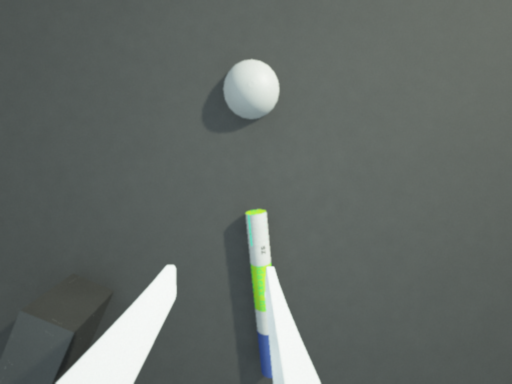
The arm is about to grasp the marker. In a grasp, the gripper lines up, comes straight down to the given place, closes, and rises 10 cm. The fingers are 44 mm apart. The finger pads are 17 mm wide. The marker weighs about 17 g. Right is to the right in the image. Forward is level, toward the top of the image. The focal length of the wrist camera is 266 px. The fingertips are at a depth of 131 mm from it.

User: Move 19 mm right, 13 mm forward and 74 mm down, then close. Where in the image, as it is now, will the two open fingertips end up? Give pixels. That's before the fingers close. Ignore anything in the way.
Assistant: [227, 216] and [285, 218]

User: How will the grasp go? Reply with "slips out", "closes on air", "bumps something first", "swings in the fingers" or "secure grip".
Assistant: slips out

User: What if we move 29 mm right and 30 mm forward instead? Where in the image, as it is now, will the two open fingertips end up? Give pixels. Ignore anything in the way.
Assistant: [234, 220] and [327, 221]

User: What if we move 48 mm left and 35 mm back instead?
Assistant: [84, 345] and [171, 345]

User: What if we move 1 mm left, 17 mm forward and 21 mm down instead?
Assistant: [183, 232] and [262, 234]

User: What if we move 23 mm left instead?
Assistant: [127, 281] and [218, 282]

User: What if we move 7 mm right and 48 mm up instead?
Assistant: [154, 354] and [294, 355]

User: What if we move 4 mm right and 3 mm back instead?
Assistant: [183, 286] and [273, 287]

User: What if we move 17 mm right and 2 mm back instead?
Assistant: [209, 283] and [299, 284]
